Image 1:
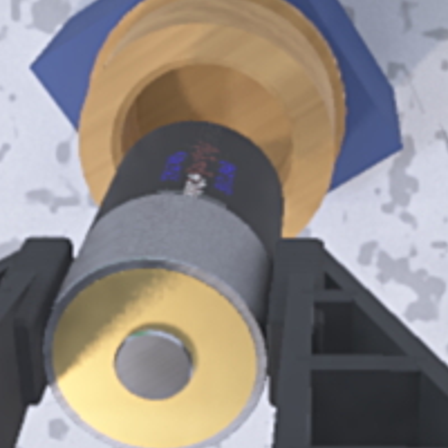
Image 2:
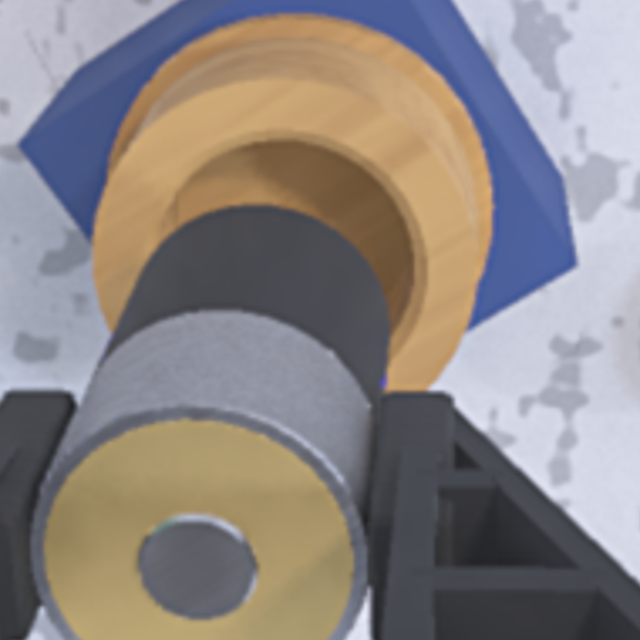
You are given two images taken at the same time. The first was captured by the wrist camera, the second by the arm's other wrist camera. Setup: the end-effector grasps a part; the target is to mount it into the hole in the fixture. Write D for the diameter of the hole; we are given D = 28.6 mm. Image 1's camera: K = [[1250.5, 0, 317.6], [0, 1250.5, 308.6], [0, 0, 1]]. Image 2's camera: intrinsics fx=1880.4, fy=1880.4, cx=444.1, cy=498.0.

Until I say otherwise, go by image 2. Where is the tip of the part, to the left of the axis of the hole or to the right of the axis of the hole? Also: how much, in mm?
Left, 0.9 mm
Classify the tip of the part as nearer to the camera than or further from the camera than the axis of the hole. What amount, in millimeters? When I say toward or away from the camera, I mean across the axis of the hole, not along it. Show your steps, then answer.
Image 2: tip at (260, 328), hole at (284, 270)
Image 1: tip at (198, 202), hole at (206, 151)
Let g be the gap along the axis, d the offset away from image 2's camera, and s the offset to the right in image 2
s ≈ -0.9 mm
In image 2 it looks 6.2 mm out along the axis: 0.34 g + 0.94 d + 0.01 s = 6.2
In image 1 it looks 7.7 mm out along the axis: 0.34 g - 0.94 d + 0.02 s = 7.7
Solving: g = 20.5 mm, d = -0.8 mm
Final answer: Nearer, 0.8 mm
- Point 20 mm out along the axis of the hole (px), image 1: (194, 194)
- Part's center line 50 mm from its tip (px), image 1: (154, 362)
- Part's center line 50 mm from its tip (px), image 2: (199, 562)
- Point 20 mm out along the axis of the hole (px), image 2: (268, 336)
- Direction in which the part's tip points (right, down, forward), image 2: [0.01, -0.44, 0.90]
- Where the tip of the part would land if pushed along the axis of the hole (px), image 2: (278, 261)
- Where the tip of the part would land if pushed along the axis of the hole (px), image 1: (210, 157)
